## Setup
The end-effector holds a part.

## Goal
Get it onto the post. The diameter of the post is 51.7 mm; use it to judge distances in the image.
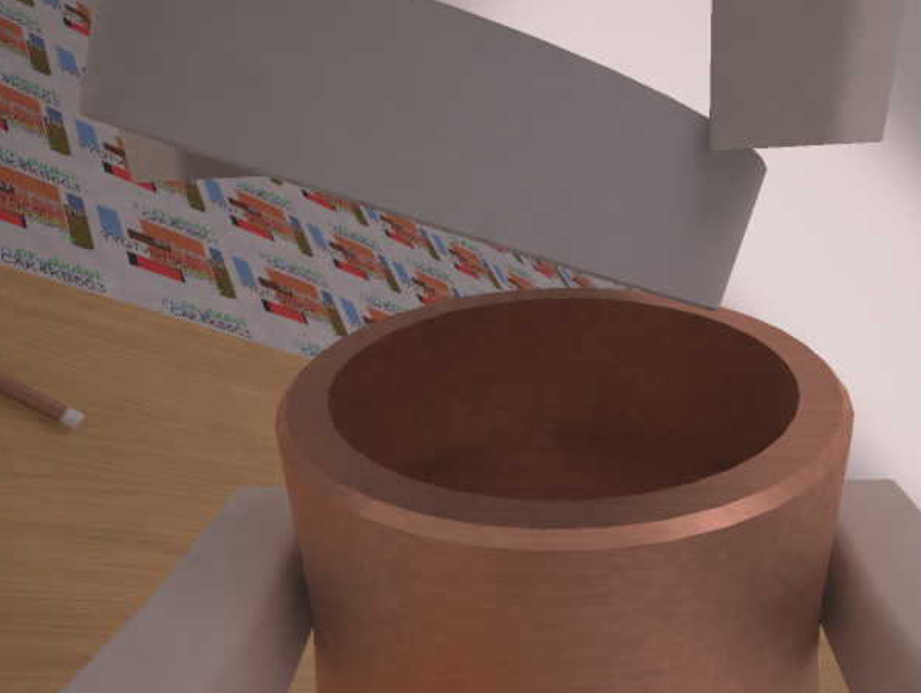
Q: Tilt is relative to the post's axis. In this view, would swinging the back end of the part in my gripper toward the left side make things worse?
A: No
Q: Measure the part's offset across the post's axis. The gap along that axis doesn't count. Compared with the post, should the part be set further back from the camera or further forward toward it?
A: Further forward
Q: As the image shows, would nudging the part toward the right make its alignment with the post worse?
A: No
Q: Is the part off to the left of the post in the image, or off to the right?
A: It's off to the left.
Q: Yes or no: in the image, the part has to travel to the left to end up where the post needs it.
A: No
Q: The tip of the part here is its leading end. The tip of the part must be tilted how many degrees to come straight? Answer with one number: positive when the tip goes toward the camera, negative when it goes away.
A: -15°
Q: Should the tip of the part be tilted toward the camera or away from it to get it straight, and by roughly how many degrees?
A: Away from the camera, 15°
